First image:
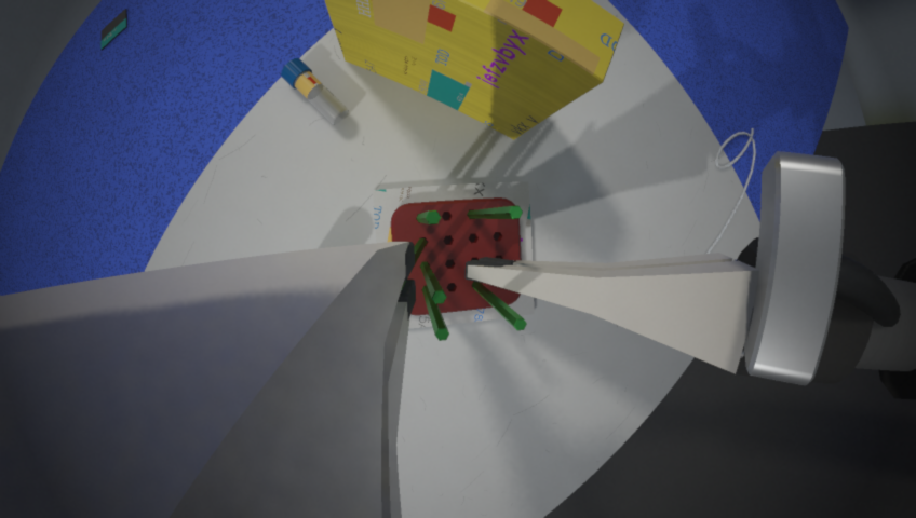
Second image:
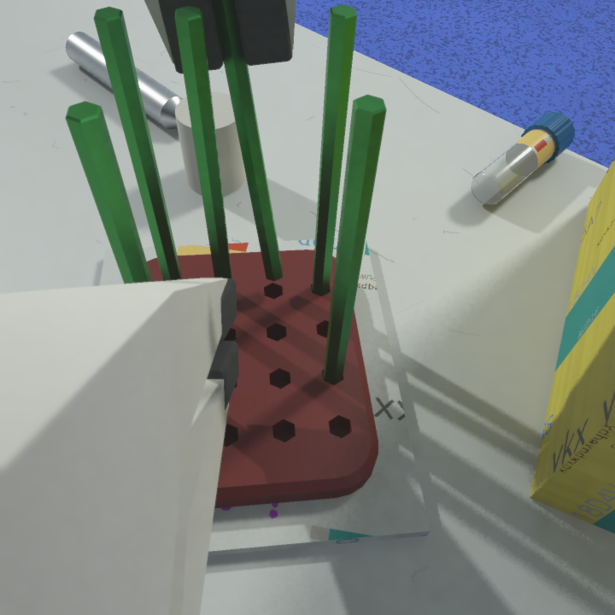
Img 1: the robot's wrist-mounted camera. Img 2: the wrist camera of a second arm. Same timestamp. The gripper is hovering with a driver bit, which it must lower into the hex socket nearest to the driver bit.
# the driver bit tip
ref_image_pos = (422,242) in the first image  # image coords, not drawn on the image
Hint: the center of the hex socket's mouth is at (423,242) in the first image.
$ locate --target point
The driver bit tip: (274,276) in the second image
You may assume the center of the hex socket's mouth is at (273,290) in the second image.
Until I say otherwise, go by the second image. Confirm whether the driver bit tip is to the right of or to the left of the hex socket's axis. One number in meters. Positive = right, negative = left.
0.0004
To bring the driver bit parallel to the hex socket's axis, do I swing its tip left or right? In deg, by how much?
Left, 7 degrees
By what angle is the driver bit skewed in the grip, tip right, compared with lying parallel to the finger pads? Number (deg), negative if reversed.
0
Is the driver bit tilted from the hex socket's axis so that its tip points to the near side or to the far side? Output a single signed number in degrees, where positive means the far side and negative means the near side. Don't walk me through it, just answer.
-10
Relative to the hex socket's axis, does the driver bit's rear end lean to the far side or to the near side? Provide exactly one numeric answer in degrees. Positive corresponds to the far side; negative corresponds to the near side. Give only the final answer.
10
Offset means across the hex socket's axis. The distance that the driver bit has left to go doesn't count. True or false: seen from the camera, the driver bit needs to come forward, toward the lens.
True
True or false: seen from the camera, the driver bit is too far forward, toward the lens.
False
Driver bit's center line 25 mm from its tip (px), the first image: (415,253)
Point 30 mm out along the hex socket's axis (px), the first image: (426,246)
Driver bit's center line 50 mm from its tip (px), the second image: (240,88)
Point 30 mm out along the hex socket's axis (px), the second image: (271,208)
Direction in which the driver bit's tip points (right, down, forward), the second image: [0.10, 0.73, 0.67]
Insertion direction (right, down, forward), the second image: [-0.03, 0.61, 0.79]
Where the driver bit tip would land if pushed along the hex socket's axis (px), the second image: (274,289)
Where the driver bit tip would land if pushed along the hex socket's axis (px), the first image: (421,241)
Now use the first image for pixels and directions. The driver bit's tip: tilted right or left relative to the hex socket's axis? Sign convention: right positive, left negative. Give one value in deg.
10
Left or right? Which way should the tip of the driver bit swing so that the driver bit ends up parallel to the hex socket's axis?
Left
